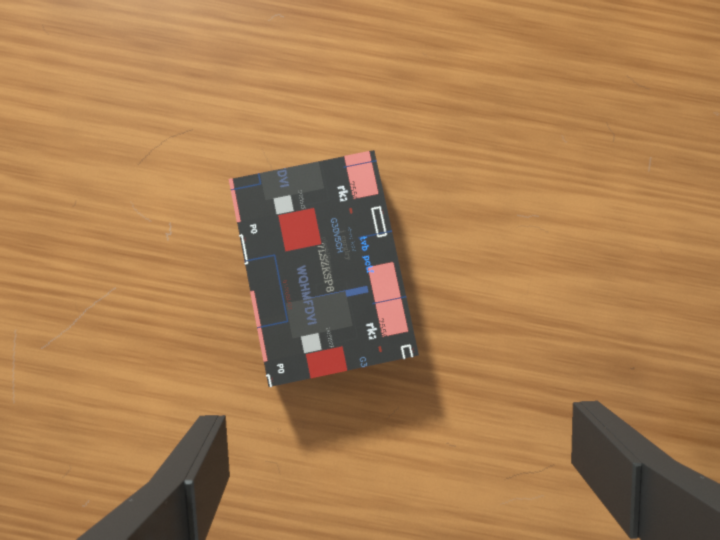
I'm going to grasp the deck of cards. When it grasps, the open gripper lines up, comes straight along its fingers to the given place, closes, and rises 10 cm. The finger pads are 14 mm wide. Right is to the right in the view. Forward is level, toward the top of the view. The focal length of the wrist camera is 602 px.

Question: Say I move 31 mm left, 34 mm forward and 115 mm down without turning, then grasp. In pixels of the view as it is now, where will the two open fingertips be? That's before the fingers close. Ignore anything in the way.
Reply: (212, 307) and (393, 301)

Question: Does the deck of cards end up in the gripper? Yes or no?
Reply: No
